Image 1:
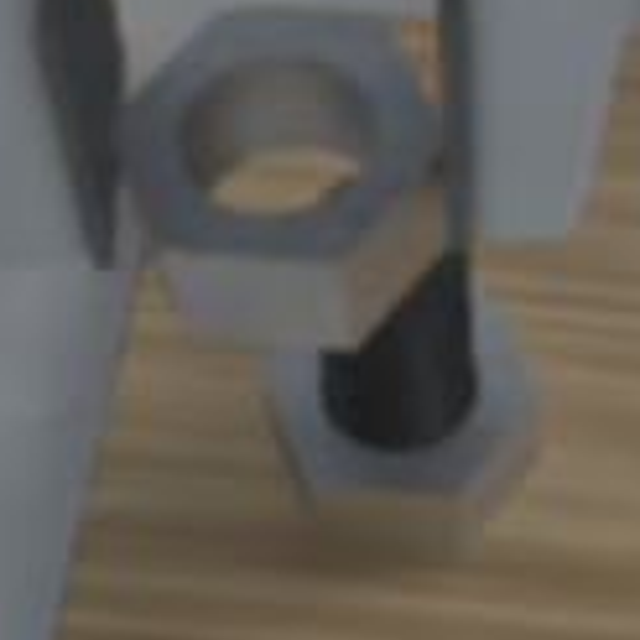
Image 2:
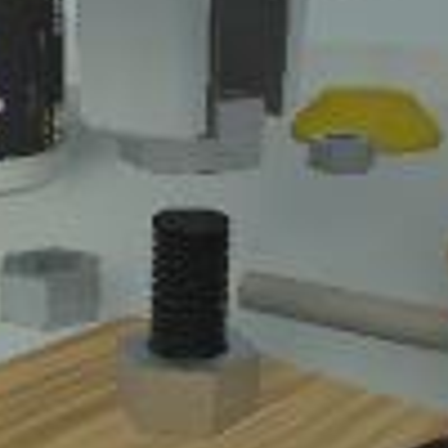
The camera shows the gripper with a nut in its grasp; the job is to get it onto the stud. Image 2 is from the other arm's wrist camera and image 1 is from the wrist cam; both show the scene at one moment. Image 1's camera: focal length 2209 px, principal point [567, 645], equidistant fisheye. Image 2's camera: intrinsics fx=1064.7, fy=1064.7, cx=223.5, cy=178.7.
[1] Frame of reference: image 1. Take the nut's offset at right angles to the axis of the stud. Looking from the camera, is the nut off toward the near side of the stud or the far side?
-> Near side
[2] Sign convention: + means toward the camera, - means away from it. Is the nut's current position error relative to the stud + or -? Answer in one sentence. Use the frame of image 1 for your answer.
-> The error is +.
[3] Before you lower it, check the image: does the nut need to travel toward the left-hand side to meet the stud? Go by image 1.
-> No
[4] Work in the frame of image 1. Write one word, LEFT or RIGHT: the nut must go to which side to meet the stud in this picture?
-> RIGHT
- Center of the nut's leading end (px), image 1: [292, 223]
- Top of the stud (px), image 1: [386, 229]
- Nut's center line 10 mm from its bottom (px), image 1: [275, 133]
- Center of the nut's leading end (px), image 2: [189, 161]
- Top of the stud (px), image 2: [191, 216]
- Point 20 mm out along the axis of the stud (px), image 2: [195, 81]
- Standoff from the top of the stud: 6.8 mm
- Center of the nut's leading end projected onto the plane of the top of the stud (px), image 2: [187, 204]
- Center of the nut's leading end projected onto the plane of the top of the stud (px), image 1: [301, 281]
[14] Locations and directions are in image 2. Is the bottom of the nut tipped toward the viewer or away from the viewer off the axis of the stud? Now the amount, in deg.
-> Toward, 2.0°
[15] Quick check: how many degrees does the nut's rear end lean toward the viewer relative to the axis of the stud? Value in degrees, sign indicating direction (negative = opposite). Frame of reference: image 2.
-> -2.0
